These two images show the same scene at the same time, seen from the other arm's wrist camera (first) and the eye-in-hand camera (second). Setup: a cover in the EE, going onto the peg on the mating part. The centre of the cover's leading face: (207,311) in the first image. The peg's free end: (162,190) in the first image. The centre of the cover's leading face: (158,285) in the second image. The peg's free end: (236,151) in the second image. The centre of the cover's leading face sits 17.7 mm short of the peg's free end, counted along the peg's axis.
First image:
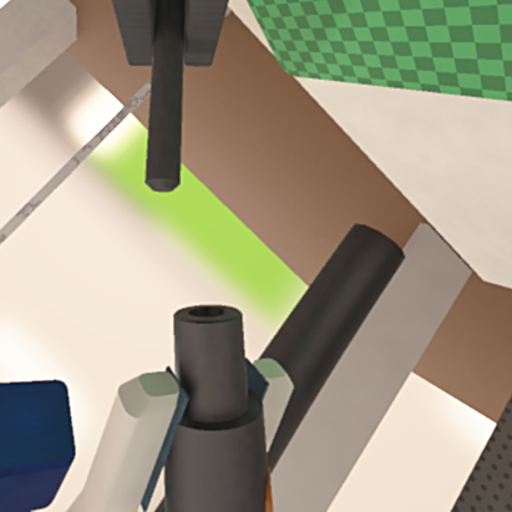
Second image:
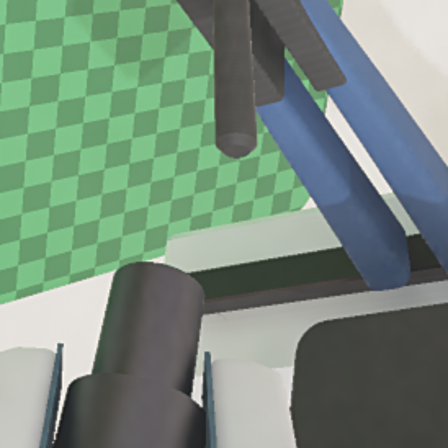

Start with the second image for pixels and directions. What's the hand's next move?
Tilt the cover's rear end 8° to the right and 6° away from the viewer, pivoting on its leading end. Move the cover 10 mm to the right and 2 mm away from the viewer. Then guide it straight on.
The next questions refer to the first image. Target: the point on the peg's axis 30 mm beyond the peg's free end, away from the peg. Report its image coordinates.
(152,418)
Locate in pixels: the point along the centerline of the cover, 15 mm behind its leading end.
(213,420)
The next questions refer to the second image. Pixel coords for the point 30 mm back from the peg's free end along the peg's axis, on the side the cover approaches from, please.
(247,417)
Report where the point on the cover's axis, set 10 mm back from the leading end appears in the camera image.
(142,379)
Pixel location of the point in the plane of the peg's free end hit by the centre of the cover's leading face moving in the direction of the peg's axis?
(163,144)
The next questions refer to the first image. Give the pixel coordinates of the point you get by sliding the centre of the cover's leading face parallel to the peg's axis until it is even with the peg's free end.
(207,199)
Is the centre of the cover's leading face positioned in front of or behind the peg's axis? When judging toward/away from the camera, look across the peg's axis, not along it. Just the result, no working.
behind
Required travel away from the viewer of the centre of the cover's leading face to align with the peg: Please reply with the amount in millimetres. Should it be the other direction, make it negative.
-6
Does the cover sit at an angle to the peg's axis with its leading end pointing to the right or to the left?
left
